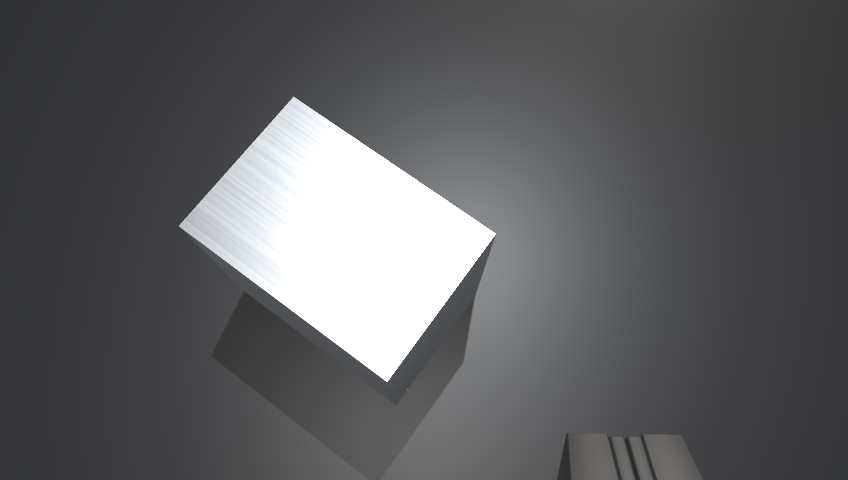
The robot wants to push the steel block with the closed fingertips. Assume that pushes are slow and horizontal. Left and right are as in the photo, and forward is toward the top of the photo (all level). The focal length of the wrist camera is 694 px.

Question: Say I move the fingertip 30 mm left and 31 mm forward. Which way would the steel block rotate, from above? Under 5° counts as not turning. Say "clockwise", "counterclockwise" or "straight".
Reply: counterclockwise

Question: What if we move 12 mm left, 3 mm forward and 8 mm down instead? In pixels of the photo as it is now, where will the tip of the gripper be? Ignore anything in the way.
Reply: (532, 443)

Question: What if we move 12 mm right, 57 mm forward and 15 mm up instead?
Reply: (686, 90)
